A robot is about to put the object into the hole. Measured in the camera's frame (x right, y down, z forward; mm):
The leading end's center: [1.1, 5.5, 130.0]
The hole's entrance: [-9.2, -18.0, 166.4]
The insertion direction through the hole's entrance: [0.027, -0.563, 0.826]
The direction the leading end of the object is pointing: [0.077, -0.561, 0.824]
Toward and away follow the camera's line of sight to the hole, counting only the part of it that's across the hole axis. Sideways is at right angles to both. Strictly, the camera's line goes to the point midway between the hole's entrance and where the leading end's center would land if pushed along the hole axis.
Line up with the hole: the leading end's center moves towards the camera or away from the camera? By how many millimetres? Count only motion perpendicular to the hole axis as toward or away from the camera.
away, 2.2 mm

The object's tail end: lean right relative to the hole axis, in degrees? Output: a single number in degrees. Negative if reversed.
-3

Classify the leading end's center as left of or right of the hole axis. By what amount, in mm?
right, 11.4 mm
